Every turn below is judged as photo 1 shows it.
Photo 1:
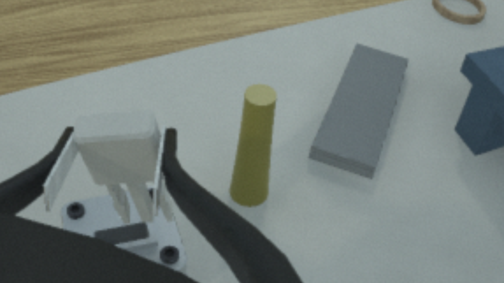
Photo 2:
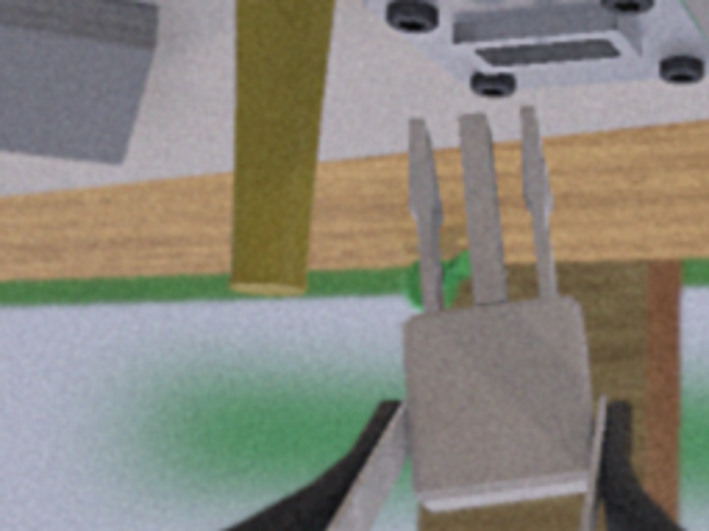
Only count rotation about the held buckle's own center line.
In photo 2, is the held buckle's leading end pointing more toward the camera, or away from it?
Away
